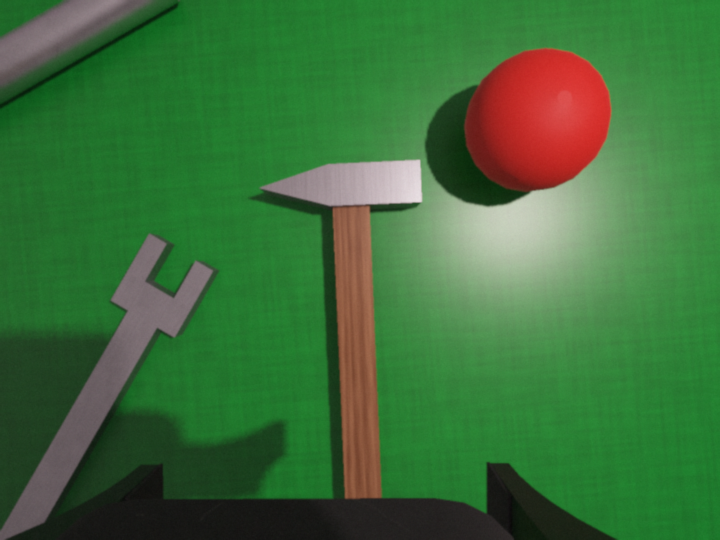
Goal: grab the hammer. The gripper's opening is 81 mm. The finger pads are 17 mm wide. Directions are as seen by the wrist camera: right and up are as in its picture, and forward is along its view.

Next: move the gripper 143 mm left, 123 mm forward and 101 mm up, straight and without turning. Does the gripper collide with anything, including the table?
No.
